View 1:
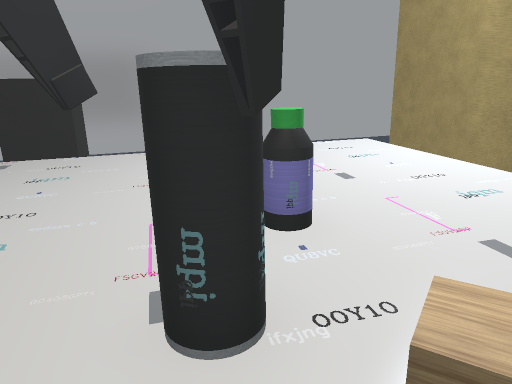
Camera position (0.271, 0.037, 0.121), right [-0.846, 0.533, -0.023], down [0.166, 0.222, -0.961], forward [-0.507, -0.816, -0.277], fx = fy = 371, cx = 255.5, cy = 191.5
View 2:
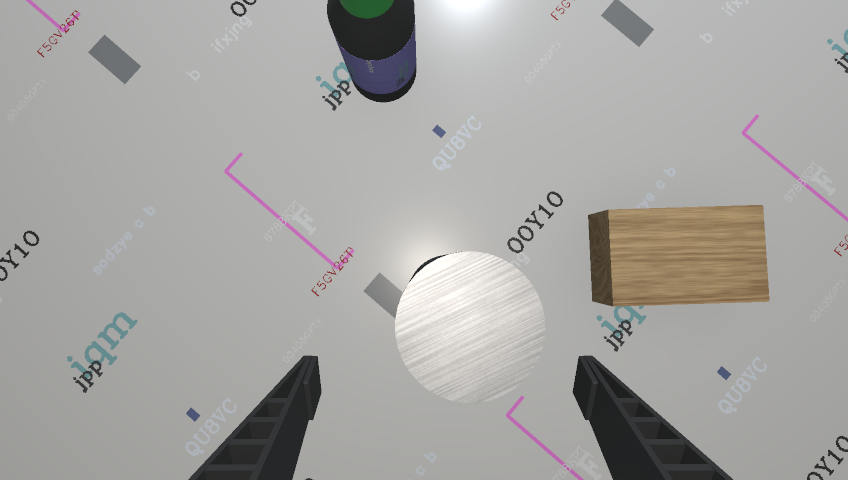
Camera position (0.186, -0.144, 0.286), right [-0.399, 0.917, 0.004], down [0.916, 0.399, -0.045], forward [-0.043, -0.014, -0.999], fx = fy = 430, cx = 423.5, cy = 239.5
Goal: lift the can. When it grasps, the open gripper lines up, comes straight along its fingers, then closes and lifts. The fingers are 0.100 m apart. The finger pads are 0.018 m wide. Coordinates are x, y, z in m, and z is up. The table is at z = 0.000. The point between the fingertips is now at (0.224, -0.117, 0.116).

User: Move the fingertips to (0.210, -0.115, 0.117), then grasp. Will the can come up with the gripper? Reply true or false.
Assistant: true

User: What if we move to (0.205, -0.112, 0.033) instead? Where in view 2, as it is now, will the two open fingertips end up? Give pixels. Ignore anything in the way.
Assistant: (375, 310) and (545, 310)

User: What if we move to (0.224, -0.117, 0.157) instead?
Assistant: (289, 412) and (626, 412)

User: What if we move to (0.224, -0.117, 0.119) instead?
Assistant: (318, 375) and (577, 376)

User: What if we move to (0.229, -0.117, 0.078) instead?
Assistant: (334, 363) and (542, 363)
